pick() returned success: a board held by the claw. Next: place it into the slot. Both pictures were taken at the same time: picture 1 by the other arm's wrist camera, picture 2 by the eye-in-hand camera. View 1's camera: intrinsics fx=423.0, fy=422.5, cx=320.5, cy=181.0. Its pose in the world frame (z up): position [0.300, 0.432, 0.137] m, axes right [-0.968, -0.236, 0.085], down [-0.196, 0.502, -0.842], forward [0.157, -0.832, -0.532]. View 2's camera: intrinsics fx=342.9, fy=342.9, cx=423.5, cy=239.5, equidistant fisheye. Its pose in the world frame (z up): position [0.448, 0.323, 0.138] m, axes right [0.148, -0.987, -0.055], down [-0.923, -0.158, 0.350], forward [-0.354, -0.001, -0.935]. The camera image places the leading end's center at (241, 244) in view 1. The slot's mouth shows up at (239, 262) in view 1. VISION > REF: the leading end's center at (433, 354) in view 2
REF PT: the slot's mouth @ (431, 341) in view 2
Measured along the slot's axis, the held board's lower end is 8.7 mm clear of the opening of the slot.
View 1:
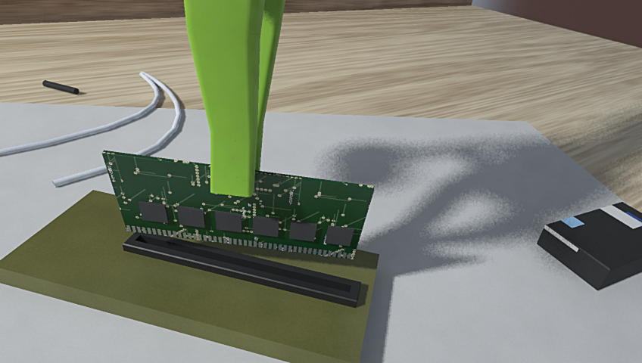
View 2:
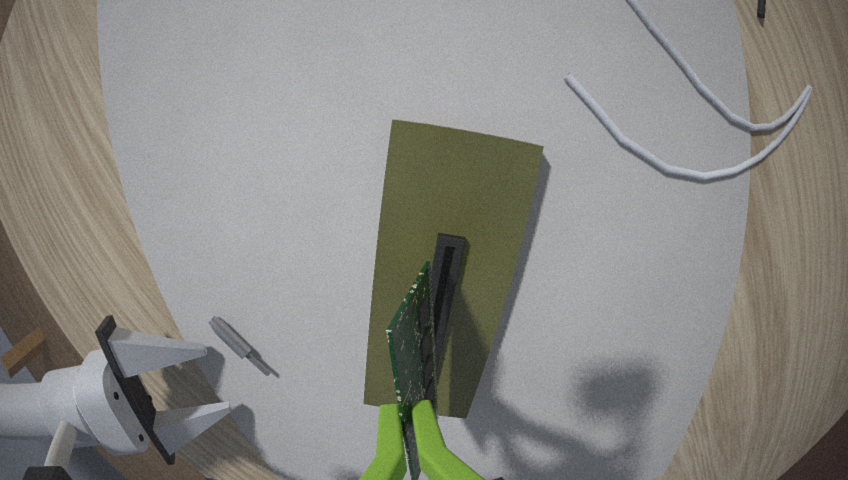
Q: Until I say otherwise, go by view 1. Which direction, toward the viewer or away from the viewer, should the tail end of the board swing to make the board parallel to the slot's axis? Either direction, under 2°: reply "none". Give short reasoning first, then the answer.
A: If it were straight, the board would be seen about 49° from end-on
It's seen about 37° from end-on
Its tail end leans 49 - 37 = 12° toward the viewer, so its leading end points away from the viewer
Final answer: away

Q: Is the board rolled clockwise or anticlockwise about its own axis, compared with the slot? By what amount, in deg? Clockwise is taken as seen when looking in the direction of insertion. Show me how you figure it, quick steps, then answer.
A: Across its leading end, its midline runs from (133, 230) to (347, 257)
Matched to the slot, that would run from (143, 214) to (345, 274)
So it's rolled about 11° anticlockwise
Final answer: anticlockwise, 11°

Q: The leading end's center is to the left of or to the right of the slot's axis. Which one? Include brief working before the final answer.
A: Leading end at (241, 244), slot at (239, 262)
Gap along the axis ≈ 8.7 mm
Pushed straight in, it lands at (242, 260)
Its miss has a component of 2.5 px to the right
Scale that way ≈ 2.47 px/mm
Offset = 2.5 / 2.47 = 1.0 mm
Final answer: right

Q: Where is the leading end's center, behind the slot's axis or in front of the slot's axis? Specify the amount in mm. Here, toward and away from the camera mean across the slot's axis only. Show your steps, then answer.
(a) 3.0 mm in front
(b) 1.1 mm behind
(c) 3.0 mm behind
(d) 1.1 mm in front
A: View 1: leading end at (241, 244), slot at (239, 262)
View 2: leading end at (433, 354), slot at (431, 341)
Let g be the gap along the axis, d the offset away from view 1's camera, and s the offset to the right in view 1
s ≈ 1.0 mm
In view 1 it looks 7.1 mm out along the axis: 0.73 g + 0.68 d = 7.1
In view 2 it looks 1.4 mm across the axis (right is positive): 0.96 d + 0.3 s = 1.4
Solving: g = 8.7 mm, d = 1.1 mm
Final answer: b

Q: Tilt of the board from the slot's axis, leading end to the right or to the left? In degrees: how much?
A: 0°

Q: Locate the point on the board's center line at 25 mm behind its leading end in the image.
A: (240, 202)

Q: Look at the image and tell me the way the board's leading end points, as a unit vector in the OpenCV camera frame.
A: [-0.12, 0.70, 0.70]

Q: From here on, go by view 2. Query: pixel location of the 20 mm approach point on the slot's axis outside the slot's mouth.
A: (429, 370)

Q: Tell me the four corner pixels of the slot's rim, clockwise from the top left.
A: (445, 246), (455, 247), (420, 408), (413, 407)

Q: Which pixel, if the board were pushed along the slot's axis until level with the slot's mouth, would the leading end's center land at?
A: (434, 342)

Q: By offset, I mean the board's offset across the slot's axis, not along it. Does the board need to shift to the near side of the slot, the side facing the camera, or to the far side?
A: near

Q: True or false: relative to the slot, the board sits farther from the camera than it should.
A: True
